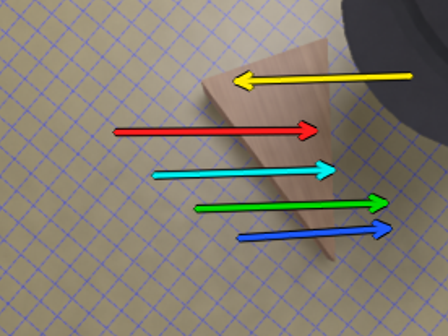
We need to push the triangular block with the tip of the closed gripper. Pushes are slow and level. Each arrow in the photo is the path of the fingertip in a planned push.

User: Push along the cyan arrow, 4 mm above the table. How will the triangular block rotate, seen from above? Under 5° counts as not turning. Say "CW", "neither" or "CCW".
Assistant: CCW

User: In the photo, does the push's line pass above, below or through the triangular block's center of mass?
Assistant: Below it

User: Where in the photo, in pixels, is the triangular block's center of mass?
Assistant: (285, 130)

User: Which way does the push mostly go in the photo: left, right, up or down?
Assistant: right

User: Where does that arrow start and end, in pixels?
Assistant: From (154, 175) to (331, 169)
